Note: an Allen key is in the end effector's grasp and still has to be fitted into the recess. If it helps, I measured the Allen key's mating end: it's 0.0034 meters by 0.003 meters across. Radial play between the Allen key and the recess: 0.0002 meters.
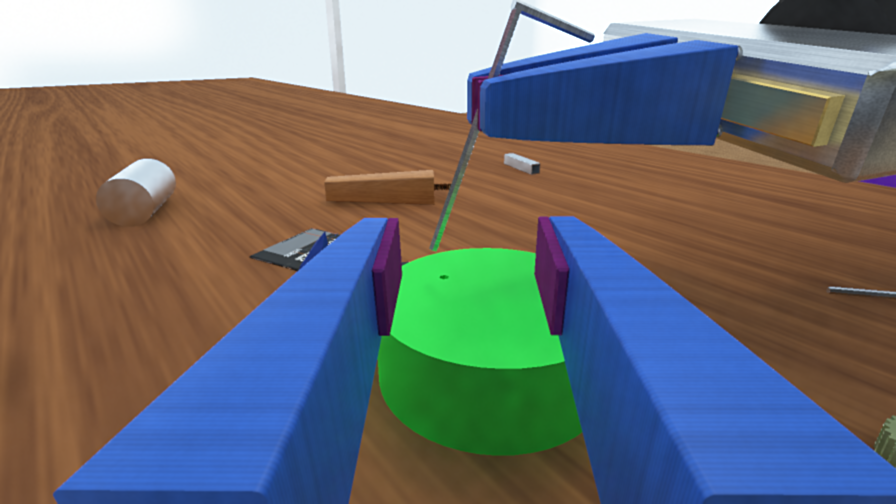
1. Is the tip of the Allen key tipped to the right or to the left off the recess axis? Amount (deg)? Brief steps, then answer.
Tip at [433, 249]
50 mm back along its center line: [479, 116]
If it were straight, that would be at [431, 108]
The difference has a component of 48.3 px to the right
At about 3.05 px/mm, that's 48.3 / 3.05 = 15.8 mm
Its back end leans asin(15.8 / 50) = 18° that way, so its tip points to the left
=> Left, 18°

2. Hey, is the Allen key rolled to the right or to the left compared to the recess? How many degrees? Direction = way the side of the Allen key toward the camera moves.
Unclear from this view: probably between 10° left and 40° right. A closer look or another angle would help.
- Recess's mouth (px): [444, 277]
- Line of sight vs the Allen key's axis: 68°
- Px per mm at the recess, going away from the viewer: 1.2
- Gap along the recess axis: 12.3 mm
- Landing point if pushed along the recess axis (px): [433, 279]
